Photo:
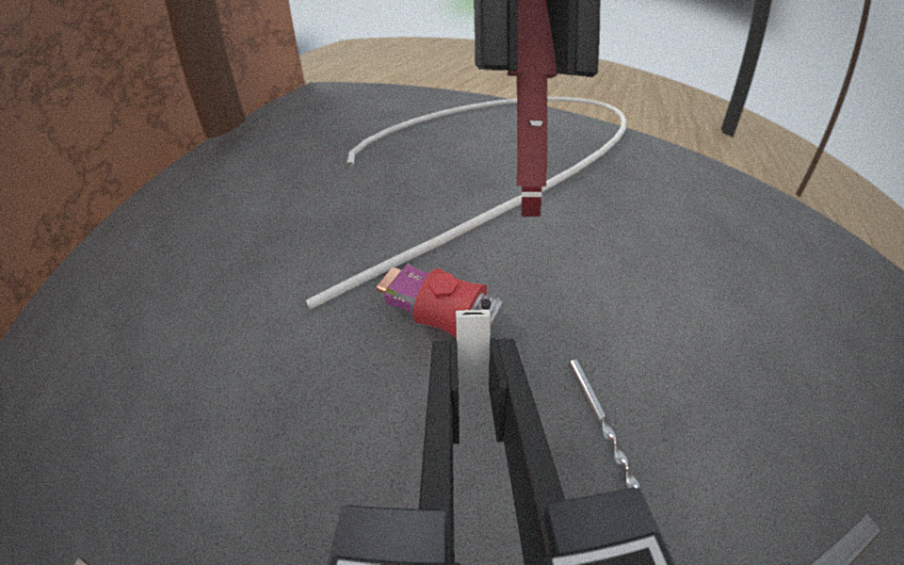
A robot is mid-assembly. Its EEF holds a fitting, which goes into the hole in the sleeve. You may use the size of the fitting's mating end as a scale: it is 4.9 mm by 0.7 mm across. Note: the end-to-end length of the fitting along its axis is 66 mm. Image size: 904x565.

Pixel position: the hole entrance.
(472, 313)
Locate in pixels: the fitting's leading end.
(530, 216)
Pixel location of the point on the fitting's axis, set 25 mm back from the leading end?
(532, 111)
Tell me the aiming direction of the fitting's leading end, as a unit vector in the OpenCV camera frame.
[0.02, 0.92, 0.39]
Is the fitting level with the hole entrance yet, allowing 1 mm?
no
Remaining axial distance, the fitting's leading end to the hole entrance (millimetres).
29.5 mm
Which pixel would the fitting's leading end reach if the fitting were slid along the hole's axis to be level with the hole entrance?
(525, 329)
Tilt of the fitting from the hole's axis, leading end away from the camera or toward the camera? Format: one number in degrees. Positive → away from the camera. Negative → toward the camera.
+4
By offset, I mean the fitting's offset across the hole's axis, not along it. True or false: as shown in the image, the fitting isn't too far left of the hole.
True
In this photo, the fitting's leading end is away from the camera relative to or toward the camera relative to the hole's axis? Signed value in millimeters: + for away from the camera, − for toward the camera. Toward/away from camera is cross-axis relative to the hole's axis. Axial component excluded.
-9.5
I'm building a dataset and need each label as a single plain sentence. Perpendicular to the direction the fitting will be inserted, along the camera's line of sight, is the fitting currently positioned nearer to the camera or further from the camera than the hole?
It is positioned nearer to the camera.
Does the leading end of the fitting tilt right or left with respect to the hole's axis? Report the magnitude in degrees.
1° left
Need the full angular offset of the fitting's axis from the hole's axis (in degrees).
4
